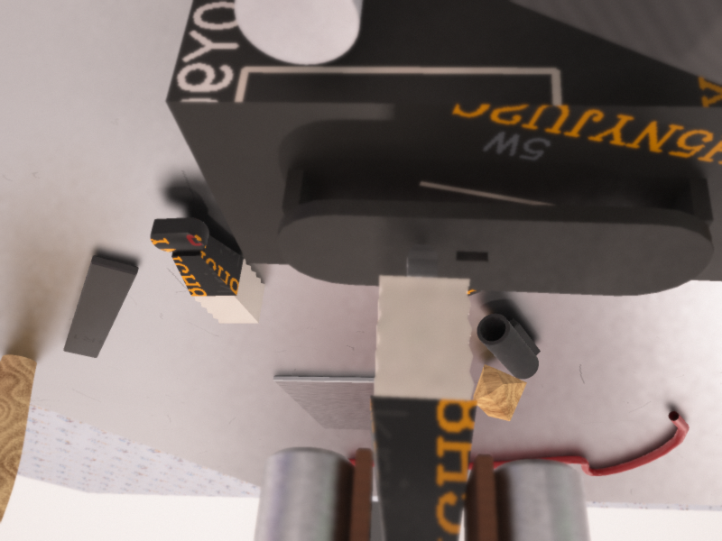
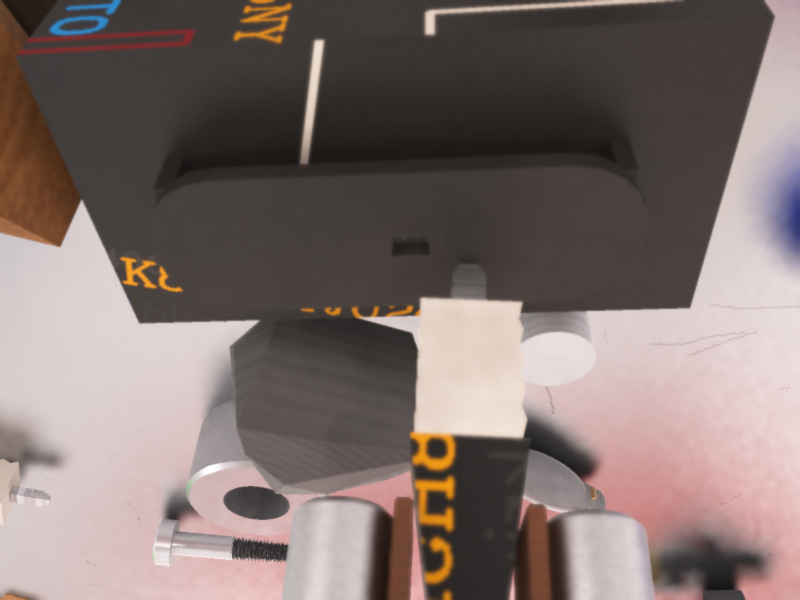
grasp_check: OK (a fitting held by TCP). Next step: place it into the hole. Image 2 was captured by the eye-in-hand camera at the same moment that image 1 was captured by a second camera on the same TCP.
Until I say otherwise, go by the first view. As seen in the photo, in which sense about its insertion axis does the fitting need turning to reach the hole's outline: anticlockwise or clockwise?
anticlockwise

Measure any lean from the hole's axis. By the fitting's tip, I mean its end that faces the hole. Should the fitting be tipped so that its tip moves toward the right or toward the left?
Its tip should move toward the right.

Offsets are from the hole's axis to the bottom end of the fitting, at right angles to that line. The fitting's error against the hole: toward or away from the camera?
Toward

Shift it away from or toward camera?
Away

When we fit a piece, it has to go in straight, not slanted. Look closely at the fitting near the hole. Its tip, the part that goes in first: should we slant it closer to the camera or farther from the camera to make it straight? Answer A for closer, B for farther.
A

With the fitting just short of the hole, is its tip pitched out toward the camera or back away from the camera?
Back away from the camera

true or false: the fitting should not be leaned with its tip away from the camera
true

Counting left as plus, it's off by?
9.2 mm
